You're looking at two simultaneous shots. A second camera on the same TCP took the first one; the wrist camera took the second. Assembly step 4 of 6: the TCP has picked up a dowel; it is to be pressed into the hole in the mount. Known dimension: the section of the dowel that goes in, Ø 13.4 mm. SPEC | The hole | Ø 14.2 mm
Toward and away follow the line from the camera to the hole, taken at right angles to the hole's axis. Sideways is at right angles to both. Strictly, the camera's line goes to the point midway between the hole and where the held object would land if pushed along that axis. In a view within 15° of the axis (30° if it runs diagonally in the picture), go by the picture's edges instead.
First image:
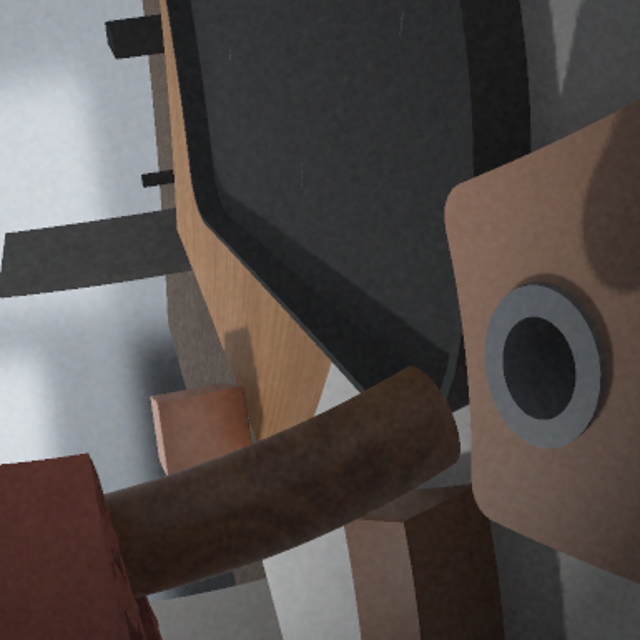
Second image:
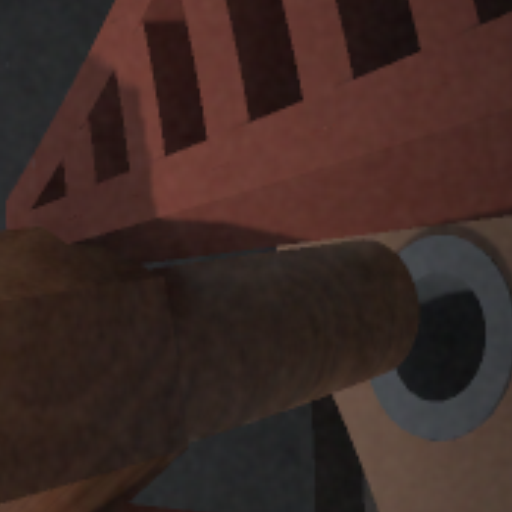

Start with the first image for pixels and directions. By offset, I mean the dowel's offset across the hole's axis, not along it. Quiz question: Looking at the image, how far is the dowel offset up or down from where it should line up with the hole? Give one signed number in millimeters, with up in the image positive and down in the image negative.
+0.9 mm
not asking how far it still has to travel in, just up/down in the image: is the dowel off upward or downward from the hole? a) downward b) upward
b
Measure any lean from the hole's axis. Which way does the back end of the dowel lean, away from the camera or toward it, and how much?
Away from the camera, 12 degrees.
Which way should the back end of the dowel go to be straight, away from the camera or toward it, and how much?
Toward the camera, 12 degrees.
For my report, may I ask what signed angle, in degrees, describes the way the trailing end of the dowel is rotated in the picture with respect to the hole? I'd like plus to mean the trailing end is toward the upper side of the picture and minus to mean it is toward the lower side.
-8°
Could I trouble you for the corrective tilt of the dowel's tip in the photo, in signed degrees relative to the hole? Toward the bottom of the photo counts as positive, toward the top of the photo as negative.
+8°
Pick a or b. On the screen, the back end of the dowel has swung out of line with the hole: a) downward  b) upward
a
